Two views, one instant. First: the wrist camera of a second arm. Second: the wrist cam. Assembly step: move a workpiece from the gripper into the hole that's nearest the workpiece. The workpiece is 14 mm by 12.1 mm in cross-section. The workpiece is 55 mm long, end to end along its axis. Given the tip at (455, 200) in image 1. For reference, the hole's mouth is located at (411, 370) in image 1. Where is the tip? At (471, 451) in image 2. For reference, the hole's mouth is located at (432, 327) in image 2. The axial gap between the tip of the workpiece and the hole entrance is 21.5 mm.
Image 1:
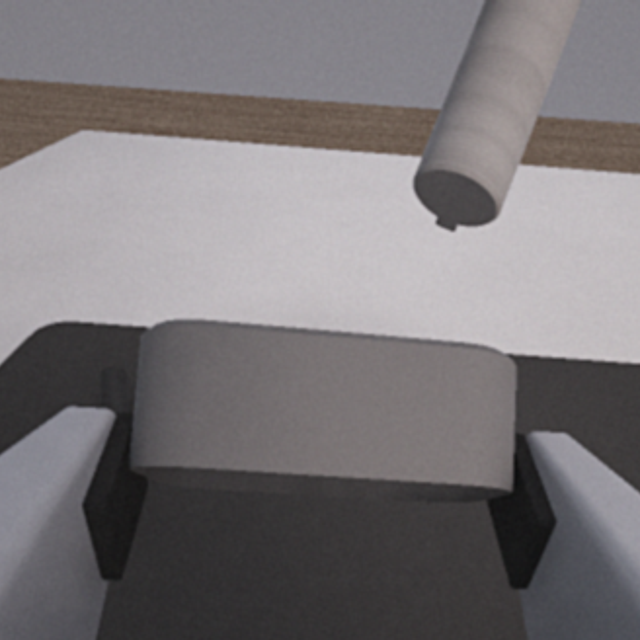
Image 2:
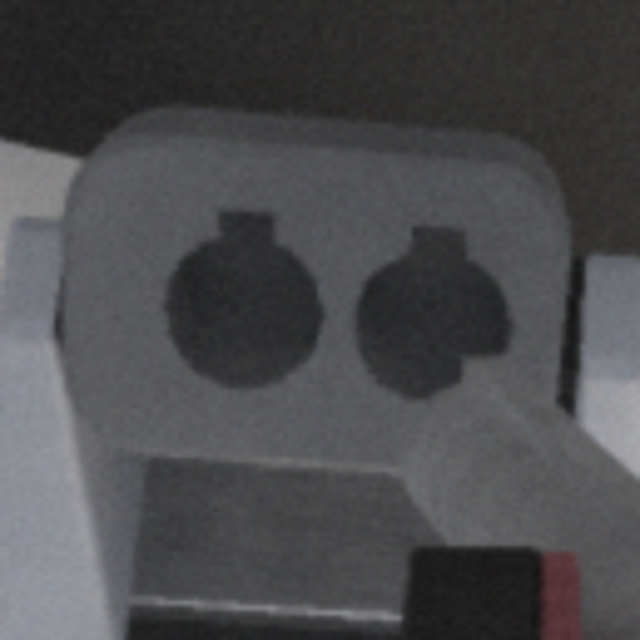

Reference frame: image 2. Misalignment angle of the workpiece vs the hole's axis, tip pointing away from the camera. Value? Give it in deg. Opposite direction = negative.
0

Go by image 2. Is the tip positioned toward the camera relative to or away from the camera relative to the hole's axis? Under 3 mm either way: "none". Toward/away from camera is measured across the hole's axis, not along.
Away

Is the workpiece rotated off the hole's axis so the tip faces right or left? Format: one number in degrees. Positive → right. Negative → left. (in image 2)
-18

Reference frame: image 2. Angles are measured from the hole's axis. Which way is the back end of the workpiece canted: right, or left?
It's canted right.

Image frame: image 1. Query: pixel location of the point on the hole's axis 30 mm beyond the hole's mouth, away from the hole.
(421, 153)

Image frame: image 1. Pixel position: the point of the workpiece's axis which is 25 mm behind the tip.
(519, 36)

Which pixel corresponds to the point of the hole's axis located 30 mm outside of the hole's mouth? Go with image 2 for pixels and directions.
(421, 429)

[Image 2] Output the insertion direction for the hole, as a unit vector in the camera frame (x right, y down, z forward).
[0.00, -0.39, 0.92]

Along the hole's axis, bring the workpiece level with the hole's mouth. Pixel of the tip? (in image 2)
(473, 377)

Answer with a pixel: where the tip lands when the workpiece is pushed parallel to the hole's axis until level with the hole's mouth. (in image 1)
(448, 364)

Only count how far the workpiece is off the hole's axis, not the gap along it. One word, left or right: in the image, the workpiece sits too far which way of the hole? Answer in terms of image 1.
right

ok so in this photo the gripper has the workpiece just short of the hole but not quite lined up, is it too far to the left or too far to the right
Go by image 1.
too far to the right

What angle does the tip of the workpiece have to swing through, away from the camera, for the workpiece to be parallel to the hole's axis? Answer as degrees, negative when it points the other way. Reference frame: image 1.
3

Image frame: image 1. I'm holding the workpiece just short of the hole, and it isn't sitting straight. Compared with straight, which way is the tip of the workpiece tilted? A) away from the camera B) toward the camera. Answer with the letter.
B
